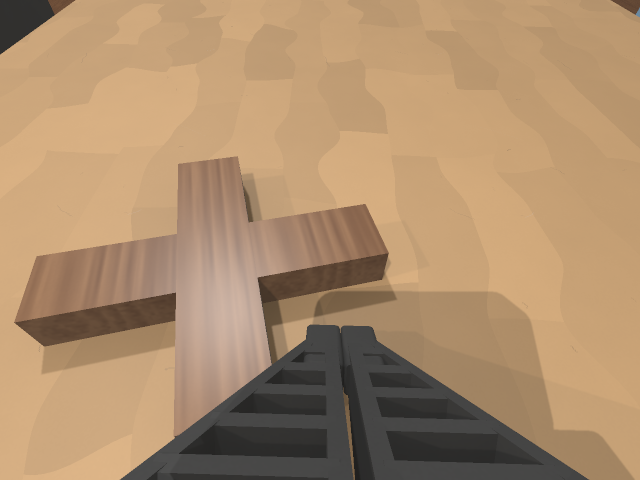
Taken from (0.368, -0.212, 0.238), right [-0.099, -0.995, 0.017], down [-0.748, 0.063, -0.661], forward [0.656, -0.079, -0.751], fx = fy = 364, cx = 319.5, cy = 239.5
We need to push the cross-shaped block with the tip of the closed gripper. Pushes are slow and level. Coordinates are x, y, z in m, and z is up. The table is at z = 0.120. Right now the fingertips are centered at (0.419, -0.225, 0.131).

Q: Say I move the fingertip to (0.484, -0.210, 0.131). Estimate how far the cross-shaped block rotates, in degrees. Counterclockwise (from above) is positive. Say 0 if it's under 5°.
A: 33

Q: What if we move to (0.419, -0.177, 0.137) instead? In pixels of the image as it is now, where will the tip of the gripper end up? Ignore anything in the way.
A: (176, 344)

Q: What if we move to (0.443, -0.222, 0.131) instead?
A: (321, 278)

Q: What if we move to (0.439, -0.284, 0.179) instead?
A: (561, 167)

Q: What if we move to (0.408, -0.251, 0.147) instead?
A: (444, 342)
